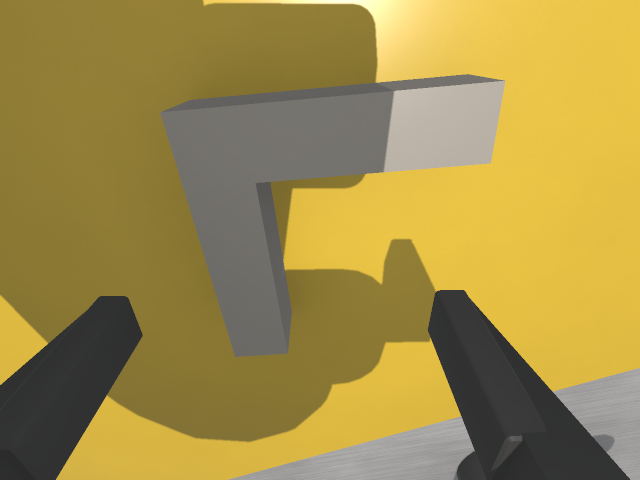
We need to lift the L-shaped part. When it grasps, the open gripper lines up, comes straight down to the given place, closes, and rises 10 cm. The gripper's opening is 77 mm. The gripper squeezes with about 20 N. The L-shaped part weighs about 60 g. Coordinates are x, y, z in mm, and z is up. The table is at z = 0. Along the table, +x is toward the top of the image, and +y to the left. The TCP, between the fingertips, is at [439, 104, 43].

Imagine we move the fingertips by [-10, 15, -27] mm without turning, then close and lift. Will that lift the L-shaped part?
Yes
